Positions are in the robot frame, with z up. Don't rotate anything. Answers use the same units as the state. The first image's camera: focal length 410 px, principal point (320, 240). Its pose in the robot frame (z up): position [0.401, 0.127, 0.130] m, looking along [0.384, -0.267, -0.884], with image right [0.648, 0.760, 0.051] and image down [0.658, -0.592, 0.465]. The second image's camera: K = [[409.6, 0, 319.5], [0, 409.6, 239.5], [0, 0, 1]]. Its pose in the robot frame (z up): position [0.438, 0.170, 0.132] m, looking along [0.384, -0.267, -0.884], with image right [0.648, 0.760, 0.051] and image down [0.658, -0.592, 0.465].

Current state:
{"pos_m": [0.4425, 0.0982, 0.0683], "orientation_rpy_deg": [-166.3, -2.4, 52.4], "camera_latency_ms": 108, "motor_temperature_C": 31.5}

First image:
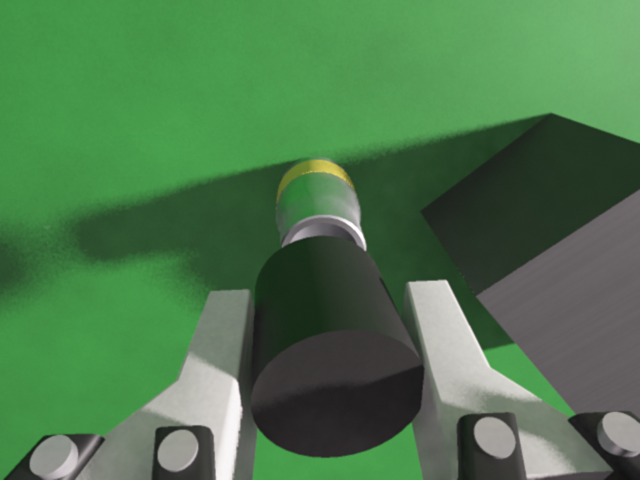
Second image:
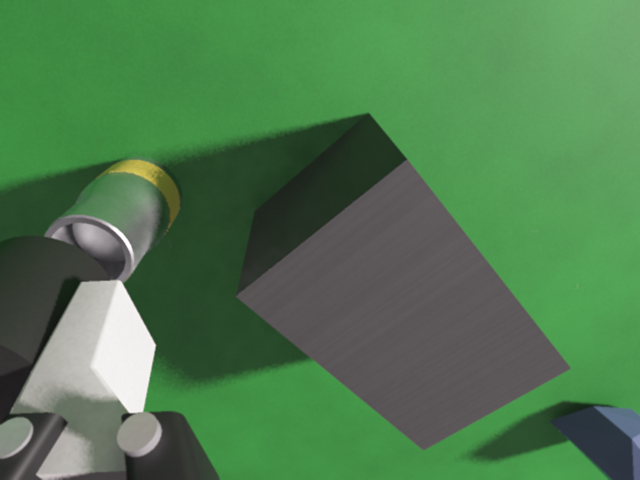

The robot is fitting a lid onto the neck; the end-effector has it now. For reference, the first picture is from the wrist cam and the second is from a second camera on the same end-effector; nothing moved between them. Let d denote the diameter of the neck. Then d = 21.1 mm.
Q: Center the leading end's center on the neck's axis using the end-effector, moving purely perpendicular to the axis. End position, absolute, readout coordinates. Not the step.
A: [0.4435, 0.0996, 0.0683]
